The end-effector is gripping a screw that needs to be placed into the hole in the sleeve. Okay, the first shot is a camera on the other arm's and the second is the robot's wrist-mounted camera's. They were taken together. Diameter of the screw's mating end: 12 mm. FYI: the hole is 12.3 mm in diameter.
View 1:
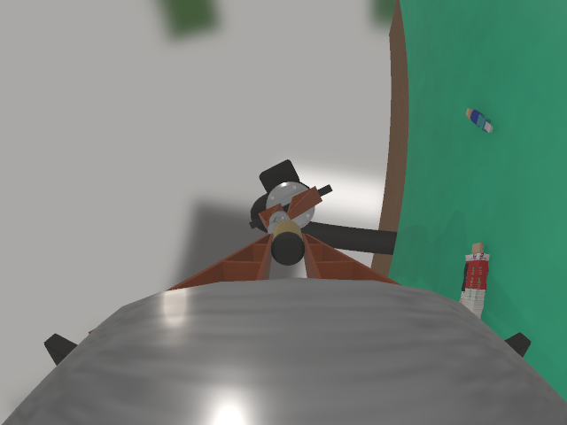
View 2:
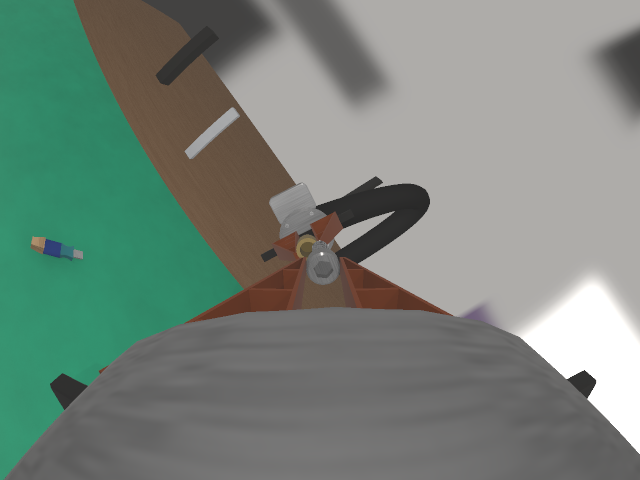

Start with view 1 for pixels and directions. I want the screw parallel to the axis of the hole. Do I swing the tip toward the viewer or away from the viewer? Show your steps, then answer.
Tip at (275, 230)
30 mm back along its center line: (279, 224)
If it were straight, that would be at (276, 221)
The difference has a component of 2.3 px away from the viewer
At about 1.16 px/mm, that's 2.3 / 1.16 = 2.0 mm
Its rear end leans asin(2.0 / 30) = 4° that way, so its tip points toward the viewer
Answer: Away

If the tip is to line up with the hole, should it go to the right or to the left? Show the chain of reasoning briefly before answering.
Tip at (275, 230), hole at (287, 233)
Gap along the axis ≈ 11.6 mm
Pushed straight in, it lands at (274, 235)
Its miss has a component of 13.0 px to the left
Scale that way ≈ 1.51 px/mm
Offset = 13.0 / 1.51 = 8.6 mm
Answer: Right

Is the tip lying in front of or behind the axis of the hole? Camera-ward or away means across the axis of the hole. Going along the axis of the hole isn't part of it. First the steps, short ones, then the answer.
Tip at (275, 230), hole at (287, 233)
Gap along the axis ≈ 11.6 mm
Pushed straight in, it lands at (274, 235)
Its miss has a component of 2.9 px away from the viewer
Scale that way ≈ 1.45 px/mm
Offset = 2.9 / 1.45 = 2.0 mm
Answer: Behind

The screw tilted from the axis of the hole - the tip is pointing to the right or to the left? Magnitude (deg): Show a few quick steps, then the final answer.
Tip at (275, 230)
30 mm back along its center line: (279, 224)
If it were straight, that would be at (276, 221)
The difference has a component of 2.3 px to the right
At about 1.19 px/mm, that's 2.3 / 1.19 = 1.9 mm
Its rear end leans asin(1.9 / 30) = 4° that way, so its tip points to the left
Answer: Left, 4°
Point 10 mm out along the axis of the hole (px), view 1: (287, 229)
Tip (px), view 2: (319, 248)
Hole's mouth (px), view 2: (308, 249)
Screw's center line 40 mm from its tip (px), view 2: (322, 265)
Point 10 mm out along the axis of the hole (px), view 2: (308, 251)
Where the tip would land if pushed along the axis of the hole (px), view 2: (319, 246)

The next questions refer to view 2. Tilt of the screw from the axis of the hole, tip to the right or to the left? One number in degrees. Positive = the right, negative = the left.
1

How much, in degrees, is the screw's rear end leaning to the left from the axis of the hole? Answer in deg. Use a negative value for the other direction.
1
